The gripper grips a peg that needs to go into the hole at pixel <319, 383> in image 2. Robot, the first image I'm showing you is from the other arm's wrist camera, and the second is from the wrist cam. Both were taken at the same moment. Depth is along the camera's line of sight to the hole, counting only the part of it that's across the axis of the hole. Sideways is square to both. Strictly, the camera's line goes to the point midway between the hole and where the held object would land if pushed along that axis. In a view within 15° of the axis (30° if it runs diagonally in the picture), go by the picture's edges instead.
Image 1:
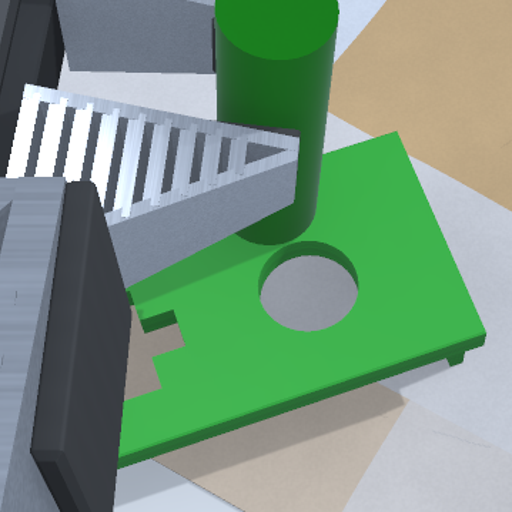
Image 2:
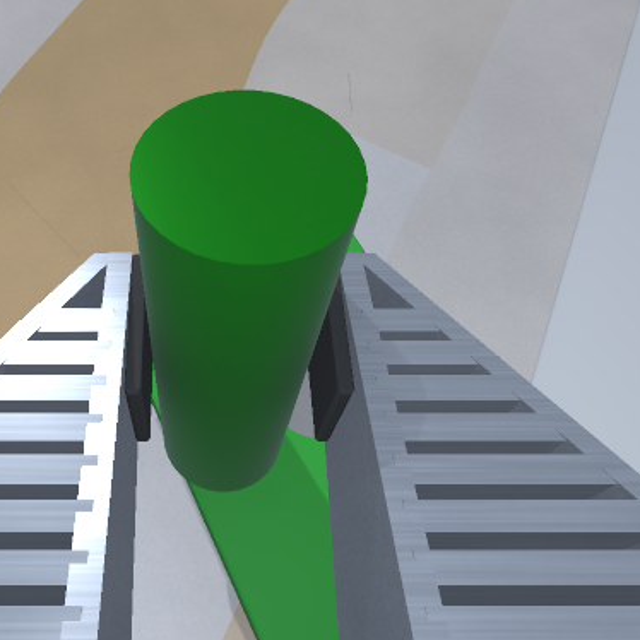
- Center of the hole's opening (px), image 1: (308,285)
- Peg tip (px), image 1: (268,202)
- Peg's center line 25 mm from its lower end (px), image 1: (271,134)
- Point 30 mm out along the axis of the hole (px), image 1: (301,211)
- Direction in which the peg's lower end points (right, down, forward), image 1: [-0.08, 0.38, 0.92]
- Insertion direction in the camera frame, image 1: [0.01, 0.37, 0.93]
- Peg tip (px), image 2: (222,434)
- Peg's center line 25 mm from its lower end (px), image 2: (228,366)
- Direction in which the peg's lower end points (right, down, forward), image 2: [0.00, 0.48, 0.88]
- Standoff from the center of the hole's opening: 2 mm
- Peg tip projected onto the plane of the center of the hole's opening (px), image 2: (221,436)
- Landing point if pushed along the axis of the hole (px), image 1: (268,206)
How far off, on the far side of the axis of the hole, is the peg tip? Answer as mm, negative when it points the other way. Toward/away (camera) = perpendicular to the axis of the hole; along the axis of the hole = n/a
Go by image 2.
-16
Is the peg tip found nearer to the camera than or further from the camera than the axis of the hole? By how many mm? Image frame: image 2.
16 mm nearer
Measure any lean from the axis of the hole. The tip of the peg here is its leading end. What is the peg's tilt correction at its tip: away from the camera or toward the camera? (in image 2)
The tip needs 5° away from the camera.
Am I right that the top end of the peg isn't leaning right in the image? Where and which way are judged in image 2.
Yes
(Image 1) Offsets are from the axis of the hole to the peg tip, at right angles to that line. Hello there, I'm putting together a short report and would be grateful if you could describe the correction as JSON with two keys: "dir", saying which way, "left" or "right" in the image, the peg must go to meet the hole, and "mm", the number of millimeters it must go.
{"dir": "right", "mm": 6}
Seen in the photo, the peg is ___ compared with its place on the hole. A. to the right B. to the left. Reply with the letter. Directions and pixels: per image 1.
B
